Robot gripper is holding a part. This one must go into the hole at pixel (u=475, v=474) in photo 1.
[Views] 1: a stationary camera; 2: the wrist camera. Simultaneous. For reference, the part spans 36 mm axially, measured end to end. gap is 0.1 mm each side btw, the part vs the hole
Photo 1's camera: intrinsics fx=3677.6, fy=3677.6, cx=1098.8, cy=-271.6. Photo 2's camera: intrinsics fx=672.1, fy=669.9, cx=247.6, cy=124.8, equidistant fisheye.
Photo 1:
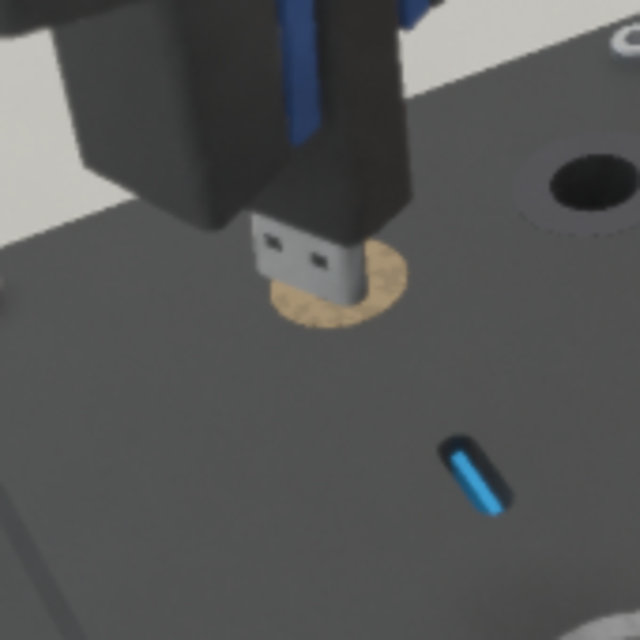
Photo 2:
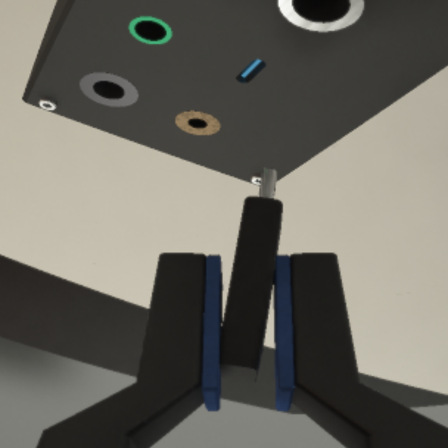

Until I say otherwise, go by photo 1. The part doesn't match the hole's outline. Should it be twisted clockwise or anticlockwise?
clockwise
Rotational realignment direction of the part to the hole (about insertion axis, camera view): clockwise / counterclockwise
clockwise
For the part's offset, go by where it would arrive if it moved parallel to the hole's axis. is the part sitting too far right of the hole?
no
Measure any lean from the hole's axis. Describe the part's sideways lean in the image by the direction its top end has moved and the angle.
Right, 2°
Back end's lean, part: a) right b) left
a
